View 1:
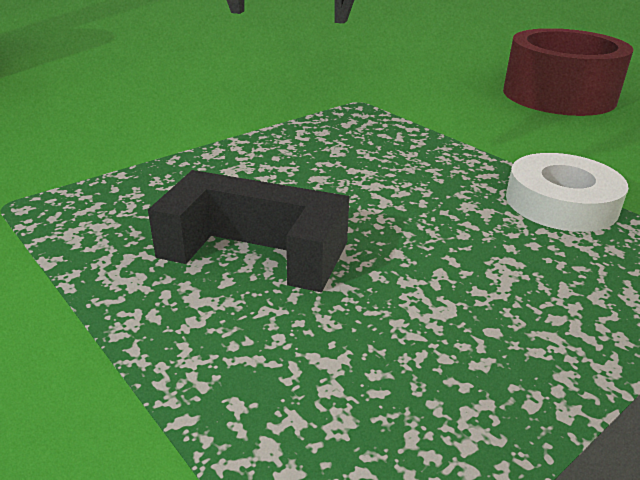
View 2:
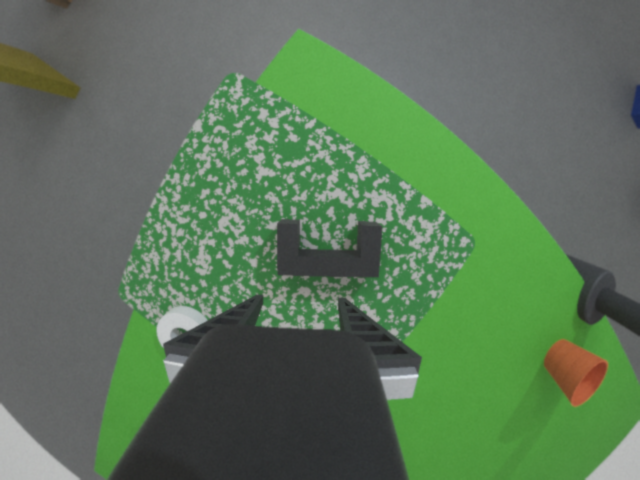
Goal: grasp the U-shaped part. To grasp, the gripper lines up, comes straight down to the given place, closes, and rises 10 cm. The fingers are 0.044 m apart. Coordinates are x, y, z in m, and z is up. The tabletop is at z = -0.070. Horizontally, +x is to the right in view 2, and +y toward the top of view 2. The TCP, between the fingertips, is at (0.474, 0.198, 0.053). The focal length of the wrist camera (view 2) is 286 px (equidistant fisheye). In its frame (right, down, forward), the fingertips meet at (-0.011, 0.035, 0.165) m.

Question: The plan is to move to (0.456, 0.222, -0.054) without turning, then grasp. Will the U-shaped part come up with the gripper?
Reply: Yes.

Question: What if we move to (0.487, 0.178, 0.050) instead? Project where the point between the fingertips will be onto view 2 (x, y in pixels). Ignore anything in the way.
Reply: (322, 328)

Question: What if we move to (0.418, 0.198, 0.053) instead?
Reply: (210, 297)
